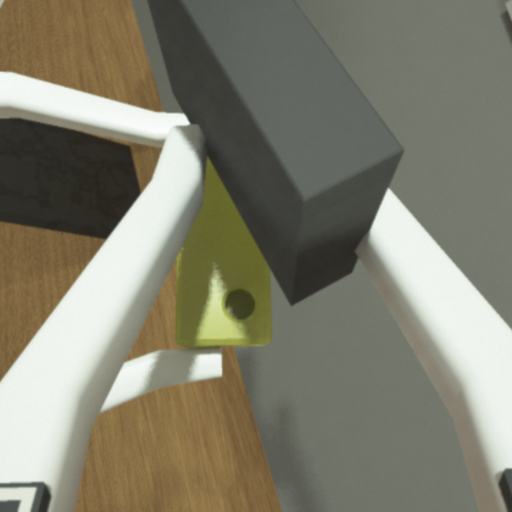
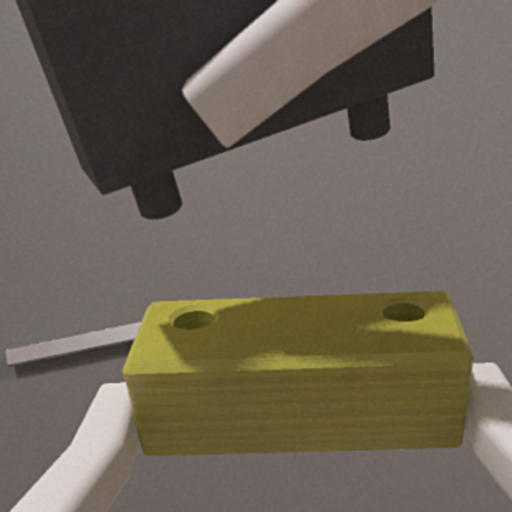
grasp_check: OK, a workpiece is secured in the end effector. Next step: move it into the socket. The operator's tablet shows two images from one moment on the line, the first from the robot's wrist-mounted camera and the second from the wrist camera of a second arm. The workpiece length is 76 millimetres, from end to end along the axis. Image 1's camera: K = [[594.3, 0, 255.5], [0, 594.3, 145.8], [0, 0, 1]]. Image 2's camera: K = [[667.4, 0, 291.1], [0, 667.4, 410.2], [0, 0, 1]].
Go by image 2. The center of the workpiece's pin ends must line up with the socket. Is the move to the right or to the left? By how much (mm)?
right, 4.1 mm

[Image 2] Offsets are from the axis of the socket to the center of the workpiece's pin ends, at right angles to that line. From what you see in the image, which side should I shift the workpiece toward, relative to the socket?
The right

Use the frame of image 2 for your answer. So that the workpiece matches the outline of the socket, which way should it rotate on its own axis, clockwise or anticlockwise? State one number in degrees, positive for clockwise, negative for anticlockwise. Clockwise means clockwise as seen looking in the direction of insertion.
+27

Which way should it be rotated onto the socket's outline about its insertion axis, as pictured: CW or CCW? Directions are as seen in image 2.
CW

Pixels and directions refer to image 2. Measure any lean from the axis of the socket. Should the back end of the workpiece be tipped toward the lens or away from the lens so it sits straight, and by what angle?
Away from the lens, 4°

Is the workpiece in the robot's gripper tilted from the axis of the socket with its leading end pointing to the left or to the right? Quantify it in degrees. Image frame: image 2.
right, 8°

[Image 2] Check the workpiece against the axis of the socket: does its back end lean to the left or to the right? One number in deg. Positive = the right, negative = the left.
-8

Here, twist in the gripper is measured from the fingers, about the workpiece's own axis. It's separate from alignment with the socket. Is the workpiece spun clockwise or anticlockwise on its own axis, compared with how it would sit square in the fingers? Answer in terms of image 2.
anticlockwise

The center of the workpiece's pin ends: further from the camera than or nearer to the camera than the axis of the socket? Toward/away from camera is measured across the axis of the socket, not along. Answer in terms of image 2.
further

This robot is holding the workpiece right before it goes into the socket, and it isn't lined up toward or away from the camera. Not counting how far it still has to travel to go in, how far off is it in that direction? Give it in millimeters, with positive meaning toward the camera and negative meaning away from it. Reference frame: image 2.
-4.5 mm
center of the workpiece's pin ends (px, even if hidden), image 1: (256, 190)
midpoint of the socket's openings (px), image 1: (238, 229)
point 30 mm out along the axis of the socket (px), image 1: (241, 206)
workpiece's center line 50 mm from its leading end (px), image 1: (250, 94)
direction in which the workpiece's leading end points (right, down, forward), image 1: [0.03, 0.46, 0.89]
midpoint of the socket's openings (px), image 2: (298, 313)
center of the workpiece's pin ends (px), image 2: (270, 171)
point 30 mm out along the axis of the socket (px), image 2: (291, 178)
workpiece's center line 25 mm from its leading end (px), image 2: (242, 35)
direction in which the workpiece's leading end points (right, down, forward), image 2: [0.18, 0.75, 0.64]
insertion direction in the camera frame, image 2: [0.05, 0.80, 0.60]
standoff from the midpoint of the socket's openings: 30.4 mm
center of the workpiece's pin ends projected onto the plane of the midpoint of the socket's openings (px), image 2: (279, 304)
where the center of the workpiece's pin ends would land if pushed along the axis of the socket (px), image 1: (251, 215)

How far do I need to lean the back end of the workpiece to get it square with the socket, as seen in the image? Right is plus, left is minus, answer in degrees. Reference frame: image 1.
4°
